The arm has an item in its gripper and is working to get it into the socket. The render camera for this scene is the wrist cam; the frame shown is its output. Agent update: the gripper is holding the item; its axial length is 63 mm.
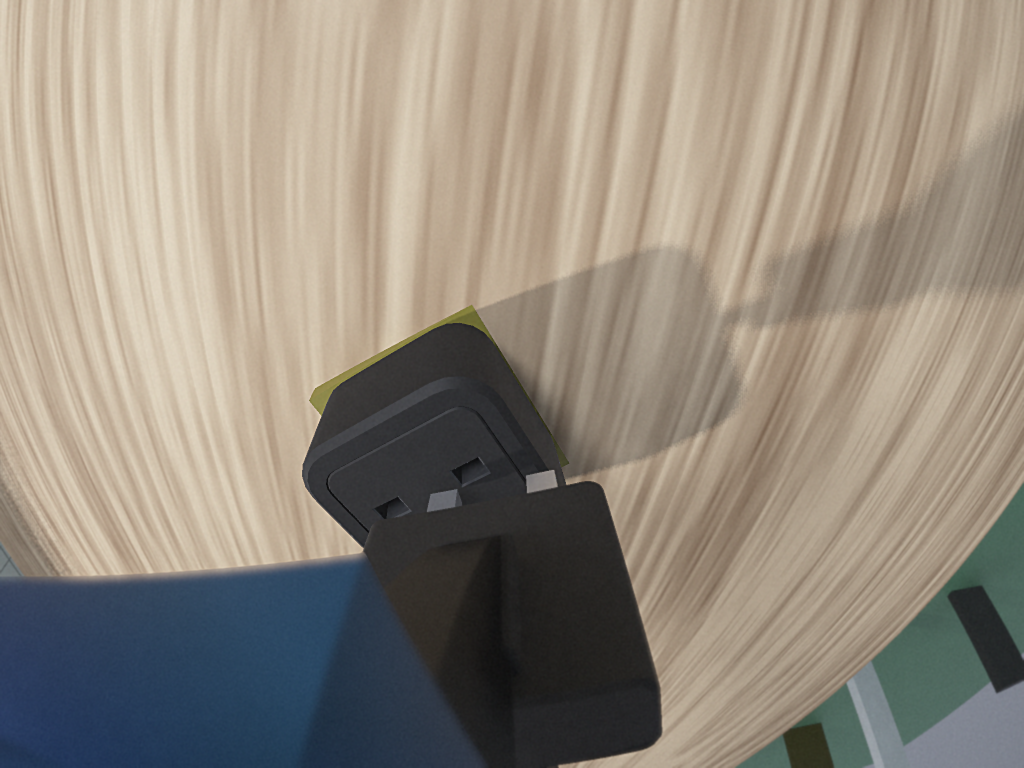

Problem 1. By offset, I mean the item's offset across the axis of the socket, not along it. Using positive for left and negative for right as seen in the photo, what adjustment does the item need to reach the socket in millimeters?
+14.6 mm
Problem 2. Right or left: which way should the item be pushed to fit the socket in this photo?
It should be pushed to the left.
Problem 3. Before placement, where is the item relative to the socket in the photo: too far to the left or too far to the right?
It's too far to the right.
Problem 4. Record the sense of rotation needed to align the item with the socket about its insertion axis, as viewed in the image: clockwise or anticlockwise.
anticlockwise
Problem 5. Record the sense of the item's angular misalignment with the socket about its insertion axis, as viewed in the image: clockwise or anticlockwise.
clockwise
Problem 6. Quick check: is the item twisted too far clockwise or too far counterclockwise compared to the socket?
clockwise
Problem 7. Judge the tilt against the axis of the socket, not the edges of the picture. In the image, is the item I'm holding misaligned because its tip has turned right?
Yes
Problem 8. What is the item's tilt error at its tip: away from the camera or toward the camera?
The tip is off by 6° away from the camera.
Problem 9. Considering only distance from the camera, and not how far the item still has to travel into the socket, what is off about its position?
It is too close to the camera
